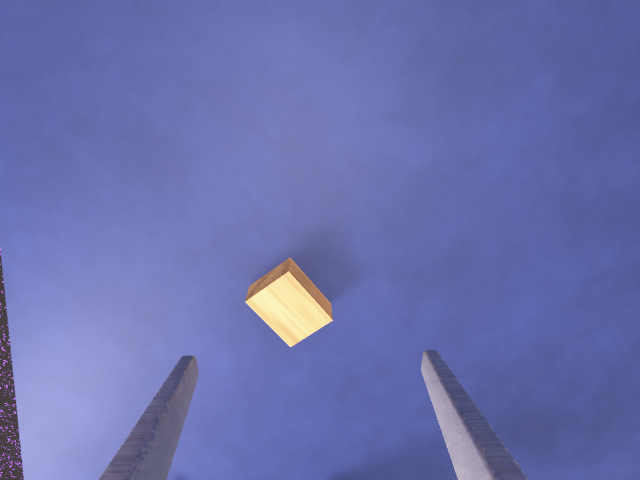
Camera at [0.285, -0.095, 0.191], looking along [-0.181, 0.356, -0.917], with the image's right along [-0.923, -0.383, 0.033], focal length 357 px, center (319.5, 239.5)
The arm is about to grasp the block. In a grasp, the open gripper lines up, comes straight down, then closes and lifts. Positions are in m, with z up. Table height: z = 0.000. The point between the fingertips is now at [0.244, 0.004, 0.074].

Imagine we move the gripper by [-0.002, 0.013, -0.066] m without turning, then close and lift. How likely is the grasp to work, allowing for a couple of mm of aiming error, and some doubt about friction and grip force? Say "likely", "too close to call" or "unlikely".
likely

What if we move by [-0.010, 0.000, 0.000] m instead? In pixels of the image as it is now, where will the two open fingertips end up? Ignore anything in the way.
[220, 372] and [442, 366]

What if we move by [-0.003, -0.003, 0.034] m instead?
[180, 438] and [464, 429]

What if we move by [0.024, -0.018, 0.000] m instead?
[148, 314] and [391, 309]

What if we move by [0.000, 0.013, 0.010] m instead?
[182, 407] and [414, 400]

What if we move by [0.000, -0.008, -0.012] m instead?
[209, 332] and [422, 328]

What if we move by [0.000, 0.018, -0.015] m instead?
[196, 371] and [394, 366]
